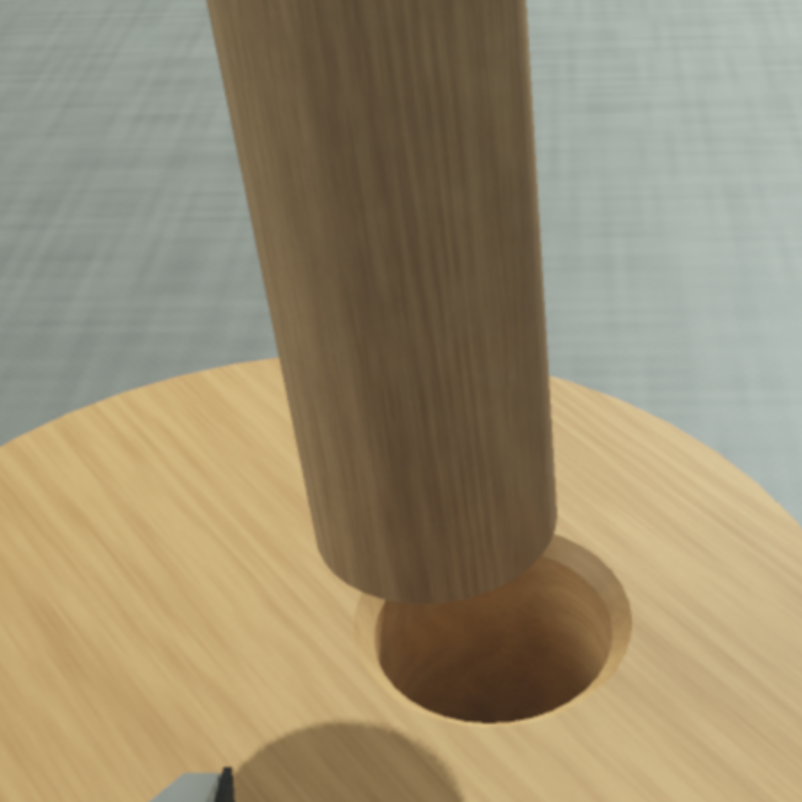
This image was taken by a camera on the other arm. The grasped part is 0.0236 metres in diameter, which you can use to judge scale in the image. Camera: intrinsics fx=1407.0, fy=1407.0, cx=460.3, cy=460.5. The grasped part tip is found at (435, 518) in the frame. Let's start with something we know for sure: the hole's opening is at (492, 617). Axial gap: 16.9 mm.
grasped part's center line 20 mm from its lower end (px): (413, 347)
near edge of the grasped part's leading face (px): (439, 603)
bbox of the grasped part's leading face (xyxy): [316, 444, 557, 603]
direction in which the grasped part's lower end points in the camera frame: [0.09, 0.78, 0.62]
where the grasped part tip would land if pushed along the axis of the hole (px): (445, 638)
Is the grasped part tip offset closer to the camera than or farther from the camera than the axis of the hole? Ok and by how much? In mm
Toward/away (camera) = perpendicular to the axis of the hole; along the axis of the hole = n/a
2.6 mm closer
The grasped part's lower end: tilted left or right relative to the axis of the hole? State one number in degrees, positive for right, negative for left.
2
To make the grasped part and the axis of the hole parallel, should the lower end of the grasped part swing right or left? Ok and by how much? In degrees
2° left
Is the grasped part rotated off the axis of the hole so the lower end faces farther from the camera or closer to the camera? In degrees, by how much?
1° closer
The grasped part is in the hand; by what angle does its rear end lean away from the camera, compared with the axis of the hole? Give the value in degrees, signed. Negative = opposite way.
1
